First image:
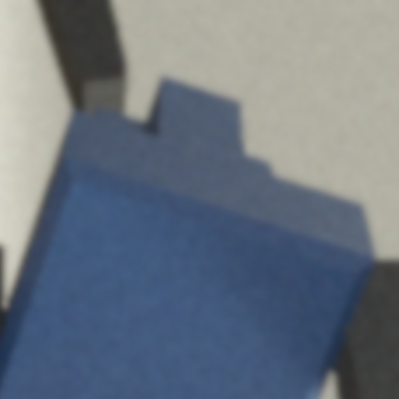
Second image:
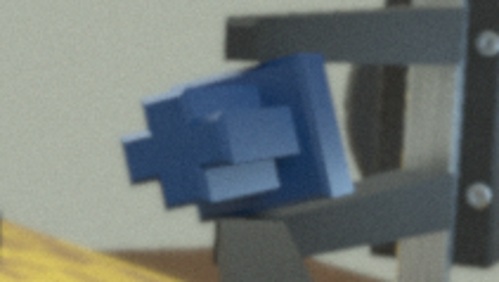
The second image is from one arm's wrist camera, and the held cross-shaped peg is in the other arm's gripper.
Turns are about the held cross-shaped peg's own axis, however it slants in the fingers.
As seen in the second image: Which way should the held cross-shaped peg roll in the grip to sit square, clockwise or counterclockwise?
clockwise
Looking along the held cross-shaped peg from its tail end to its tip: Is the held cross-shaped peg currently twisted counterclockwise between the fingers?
no
